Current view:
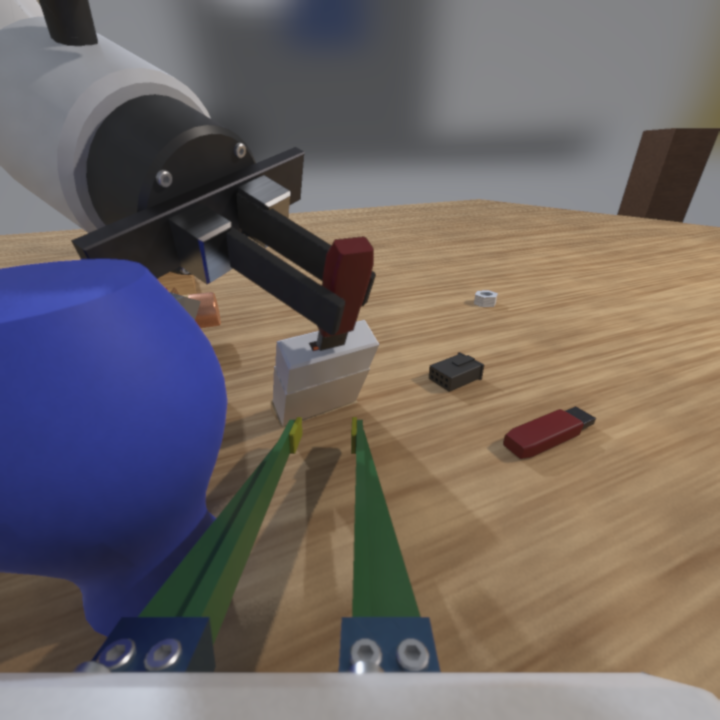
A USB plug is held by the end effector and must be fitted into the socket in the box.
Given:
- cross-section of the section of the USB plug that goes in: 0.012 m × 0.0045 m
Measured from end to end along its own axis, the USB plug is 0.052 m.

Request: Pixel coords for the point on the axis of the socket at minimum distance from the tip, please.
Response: x=324, y=338

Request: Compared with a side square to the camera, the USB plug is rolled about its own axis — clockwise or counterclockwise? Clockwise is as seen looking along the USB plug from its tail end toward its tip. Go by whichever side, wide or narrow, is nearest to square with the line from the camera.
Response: Counterclockwise

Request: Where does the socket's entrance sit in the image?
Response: x=323, y=343

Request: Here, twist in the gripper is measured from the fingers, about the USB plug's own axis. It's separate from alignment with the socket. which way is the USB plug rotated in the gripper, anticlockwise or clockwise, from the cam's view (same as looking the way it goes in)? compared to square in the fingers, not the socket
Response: clockwise

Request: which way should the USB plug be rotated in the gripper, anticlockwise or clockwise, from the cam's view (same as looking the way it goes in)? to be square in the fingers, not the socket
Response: anticlockwise

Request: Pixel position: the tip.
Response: x=330, y=344

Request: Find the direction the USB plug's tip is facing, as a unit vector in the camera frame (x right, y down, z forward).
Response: [-0.21, 0.55, 0.81]

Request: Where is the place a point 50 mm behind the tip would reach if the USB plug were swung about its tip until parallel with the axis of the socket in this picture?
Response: x=354, y=252

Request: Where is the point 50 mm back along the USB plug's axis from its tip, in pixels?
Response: x=352, y=250

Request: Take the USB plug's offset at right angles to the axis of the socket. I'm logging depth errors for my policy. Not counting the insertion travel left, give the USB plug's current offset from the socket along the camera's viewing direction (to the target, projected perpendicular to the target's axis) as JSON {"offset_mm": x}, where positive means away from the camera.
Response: {"offset_mm": -2.3}

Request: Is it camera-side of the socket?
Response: Yes.

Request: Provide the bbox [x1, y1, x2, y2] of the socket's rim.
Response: [308, 336, 338, 351]

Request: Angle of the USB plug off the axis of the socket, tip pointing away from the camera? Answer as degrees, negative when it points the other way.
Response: -1

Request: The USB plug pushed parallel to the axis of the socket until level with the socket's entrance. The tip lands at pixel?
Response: x=329, y=349

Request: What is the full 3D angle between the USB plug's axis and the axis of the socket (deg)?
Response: 1 degree
